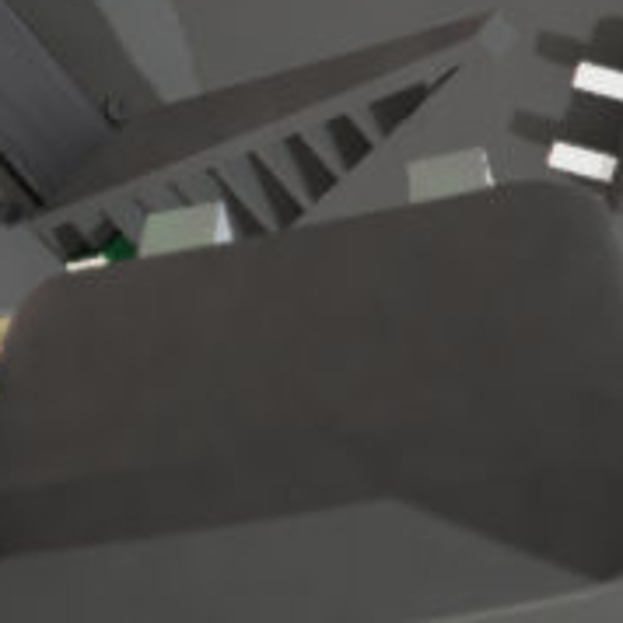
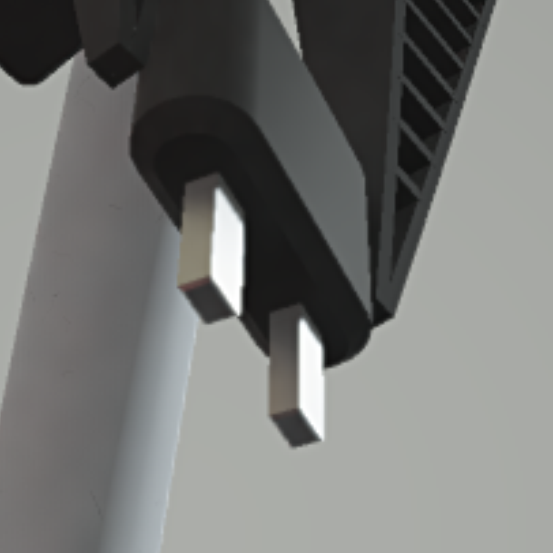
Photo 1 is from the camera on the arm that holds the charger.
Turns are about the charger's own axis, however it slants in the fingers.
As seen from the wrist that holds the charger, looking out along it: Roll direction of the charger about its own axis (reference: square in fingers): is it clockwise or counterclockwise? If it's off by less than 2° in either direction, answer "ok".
counterclockwise
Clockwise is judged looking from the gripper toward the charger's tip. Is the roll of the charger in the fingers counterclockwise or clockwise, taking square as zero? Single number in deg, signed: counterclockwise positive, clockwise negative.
13.3
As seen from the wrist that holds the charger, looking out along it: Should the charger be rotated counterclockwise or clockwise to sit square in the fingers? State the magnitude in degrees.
clockwise, 13.3°
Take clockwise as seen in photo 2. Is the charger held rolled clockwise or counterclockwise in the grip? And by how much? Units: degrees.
clockwise, 13.3°
